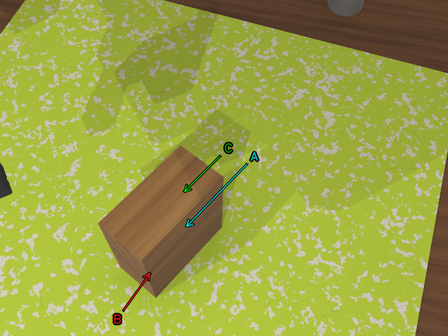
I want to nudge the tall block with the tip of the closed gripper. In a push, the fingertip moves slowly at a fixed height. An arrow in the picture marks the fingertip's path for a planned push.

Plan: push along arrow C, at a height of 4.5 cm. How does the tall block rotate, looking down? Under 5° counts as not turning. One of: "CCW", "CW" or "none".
none
